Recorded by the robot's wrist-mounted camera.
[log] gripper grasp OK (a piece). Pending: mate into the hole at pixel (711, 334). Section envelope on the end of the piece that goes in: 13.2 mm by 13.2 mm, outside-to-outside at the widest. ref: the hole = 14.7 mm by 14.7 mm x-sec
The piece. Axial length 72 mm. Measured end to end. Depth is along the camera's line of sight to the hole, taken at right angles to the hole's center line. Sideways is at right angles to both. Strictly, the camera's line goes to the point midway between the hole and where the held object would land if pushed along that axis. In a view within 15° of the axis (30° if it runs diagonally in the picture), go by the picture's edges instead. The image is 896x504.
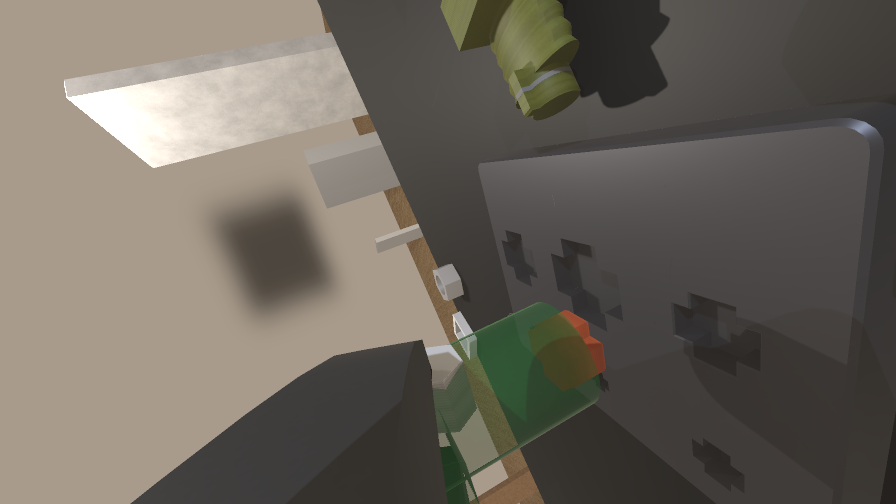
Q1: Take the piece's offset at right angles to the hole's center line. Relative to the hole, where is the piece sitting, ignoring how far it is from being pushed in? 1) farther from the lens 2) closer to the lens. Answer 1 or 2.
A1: 1

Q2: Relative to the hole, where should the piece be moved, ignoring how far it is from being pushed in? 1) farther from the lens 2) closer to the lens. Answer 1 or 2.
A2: 2

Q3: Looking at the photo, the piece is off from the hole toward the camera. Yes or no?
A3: No

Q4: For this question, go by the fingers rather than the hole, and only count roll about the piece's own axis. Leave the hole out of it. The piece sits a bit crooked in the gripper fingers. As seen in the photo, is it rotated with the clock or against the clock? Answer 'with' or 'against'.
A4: against

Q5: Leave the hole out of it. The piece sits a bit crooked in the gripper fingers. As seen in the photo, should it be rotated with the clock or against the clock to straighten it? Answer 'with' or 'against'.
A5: with

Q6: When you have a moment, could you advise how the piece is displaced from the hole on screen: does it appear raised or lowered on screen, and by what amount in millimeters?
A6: Raised, 10.4 mm

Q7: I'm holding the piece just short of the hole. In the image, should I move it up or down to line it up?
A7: down

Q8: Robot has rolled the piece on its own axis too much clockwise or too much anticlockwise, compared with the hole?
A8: clockwise

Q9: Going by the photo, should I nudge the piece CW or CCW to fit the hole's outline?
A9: Nudge it 2° CCW.
